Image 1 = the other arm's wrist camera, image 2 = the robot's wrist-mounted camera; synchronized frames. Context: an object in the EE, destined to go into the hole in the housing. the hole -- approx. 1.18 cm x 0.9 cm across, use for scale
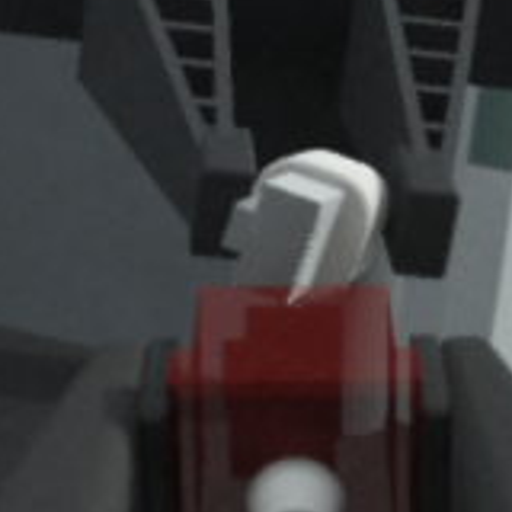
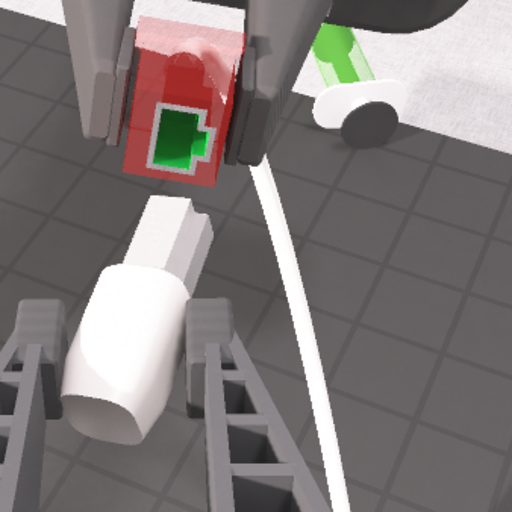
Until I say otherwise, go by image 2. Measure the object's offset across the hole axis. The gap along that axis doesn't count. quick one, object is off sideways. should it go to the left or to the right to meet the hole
to the left
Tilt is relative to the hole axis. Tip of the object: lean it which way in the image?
Left
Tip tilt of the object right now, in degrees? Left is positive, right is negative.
-12.1°
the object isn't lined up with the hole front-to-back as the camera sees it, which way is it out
forward, toward the camera
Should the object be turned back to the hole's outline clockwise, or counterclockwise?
clockwise
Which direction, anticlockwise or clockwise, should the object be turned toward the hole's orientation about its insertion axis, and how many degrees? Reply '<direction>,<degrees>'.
clockwise,18.6
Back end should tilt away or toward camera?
toward
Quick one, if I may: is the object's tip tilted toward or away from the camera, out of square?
Toward
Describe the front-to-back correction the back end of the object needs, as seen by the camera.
Leaning toward the camera
